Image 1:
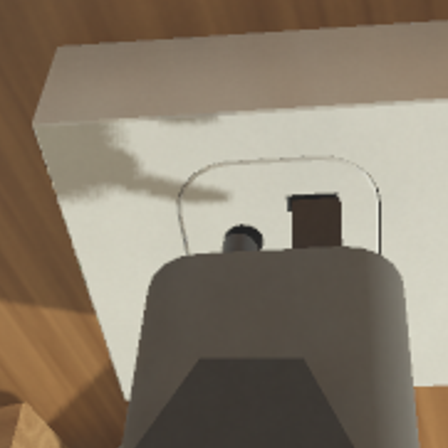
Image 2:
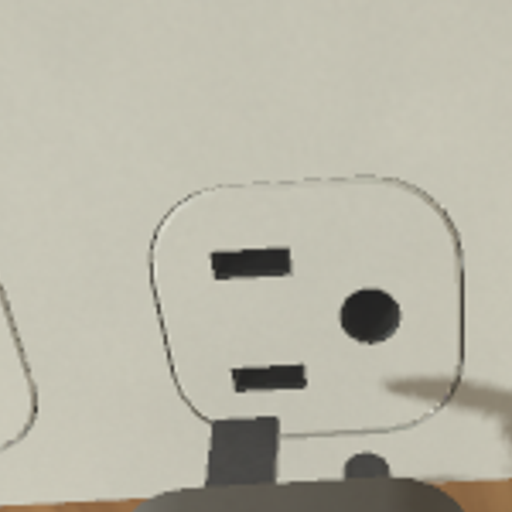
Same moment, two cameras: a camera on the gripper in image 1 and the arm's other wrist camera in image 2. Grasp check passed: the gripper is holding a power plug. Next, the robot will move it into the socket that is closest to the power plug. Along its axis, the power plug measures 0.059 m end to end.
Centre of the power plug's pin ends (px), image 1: [282, 242]
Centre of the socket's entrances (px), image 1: [281, 238]
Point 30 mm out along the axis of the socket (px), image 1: [278, 381]
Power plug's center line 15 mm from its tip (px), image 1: [279, 318]
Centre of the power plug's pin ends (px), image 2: [307, 472]
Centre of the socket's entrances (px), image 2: [311, 320]
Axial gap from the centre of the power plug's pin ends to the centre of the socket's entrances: 12.4 mm
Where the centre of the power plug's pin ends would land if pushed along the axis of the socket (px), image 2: [311, 397]
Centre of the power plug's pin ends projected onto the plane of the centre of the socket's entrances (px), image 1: [283, 188]

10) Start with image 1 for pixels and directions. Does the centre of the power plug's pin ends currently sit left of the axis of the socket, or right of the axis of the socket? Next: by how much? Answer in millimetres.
0.1 mm right

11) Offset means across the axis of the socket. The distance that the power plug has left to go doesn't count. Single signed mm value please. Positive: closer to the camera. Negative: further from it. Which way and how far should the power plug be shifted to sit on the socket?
-9.0

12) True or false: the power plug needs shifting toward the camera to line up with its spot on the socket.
False

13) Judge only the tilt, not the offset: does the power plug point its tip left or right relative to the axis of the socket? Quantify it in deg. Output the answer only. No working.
0.4° right

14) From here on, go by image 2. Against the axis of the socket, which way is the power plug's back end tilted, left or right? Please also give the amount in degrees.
0.4° right
